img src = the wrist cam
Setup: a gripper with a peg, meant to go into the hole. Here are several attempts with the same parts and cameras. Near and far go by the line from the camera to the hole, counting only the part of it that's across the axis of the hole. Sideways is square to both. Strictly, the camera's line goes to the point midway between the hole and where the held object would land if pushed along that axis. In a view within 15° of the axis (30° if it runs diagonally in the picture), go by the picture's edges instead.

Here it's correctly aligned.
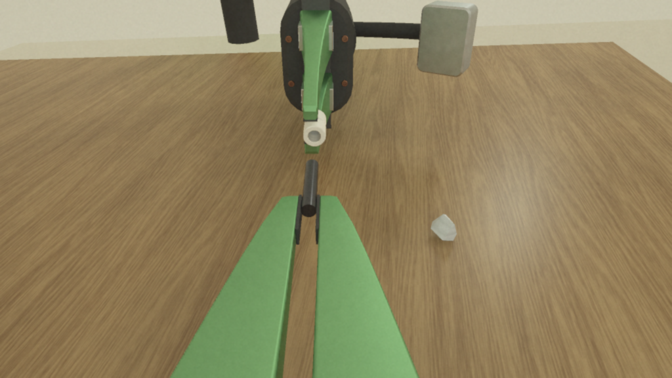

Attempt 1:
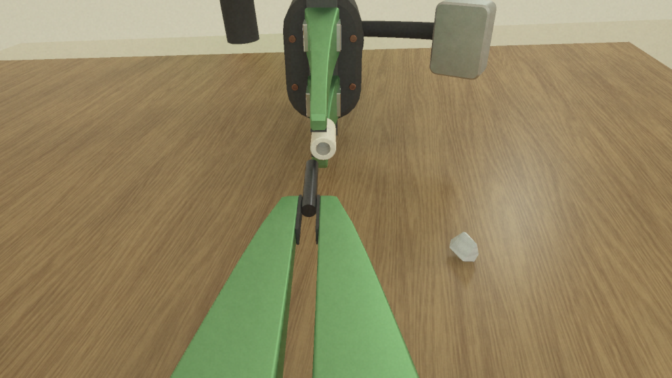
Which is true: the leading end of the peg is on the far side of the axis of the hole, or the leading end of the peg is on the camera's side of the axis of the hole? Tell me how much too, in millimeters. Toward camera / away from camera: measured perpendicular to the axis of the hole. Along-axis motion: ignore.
far side, 6 mm
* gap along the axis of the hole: 4 mm

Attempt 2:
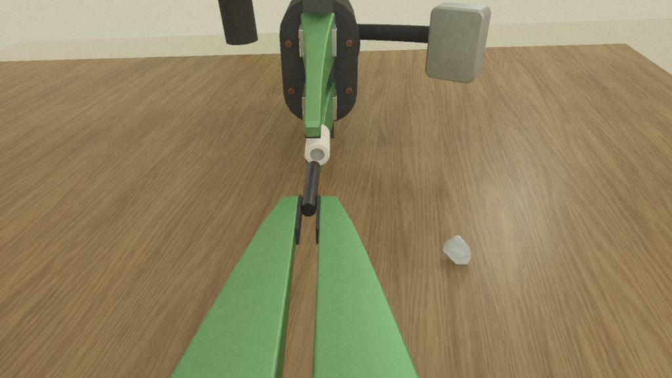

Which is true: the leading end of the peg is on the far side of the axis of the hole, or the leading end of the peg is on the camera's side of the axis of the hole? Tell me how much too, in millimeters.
far side, 3 mm
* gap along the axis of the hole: 5 mm

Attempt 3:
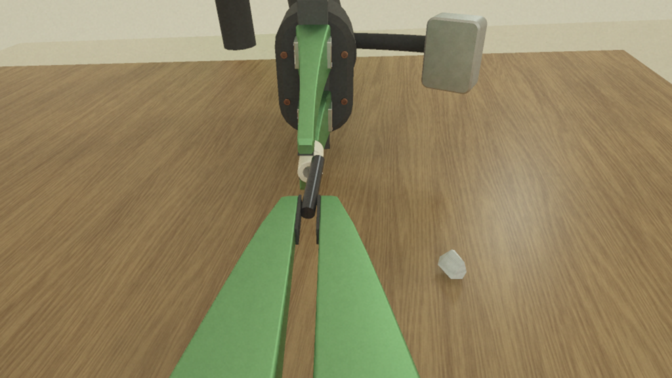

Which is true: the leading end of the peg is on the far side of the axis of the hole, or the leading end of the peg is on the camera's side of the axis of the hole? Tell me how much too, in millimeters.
camera's side, 7 mm
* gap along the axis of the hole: 1 mm

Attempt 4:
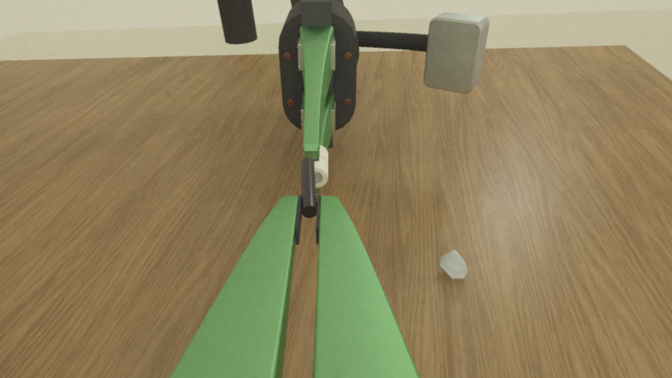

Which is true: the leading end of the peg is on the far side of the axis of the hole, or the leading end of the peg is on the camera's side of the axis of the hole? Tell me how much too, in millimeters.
camera's side, 9 mm
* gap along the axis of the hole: 3 mm

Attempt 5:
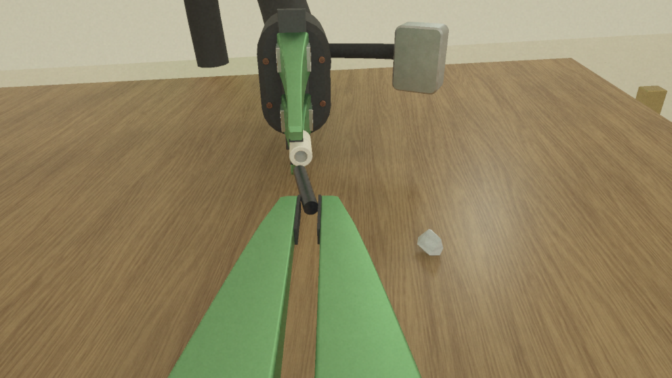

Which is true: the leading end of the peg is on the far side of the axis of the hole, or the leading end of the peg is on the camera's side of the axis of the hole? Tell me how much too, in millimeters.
camera's side, 4 mm
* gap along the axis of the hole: 24 mm

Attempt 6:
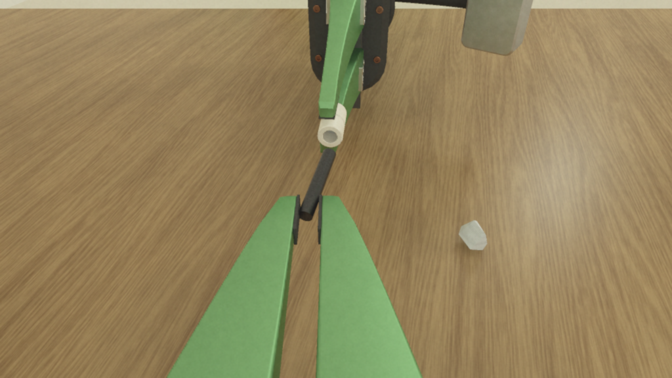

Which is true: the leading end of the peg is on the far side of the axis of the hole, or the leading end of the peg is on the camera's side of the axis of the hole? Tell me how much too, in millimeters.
far side, 2 mm
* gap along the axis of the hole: 10 mm

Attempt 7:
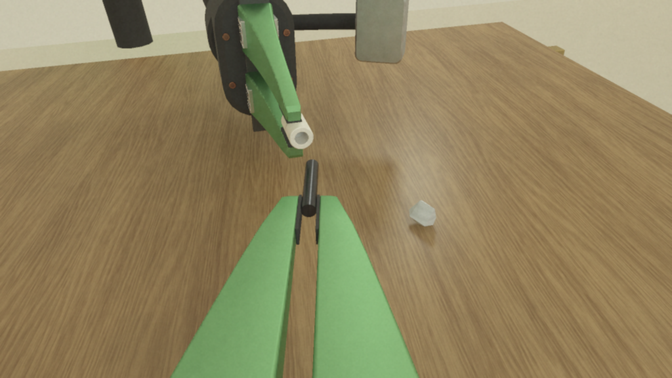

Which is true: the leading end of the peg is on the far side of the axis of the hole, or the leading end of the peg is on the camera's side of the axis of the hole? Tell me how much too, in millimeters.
far side, 6 mm
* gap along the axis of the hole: 15 mm
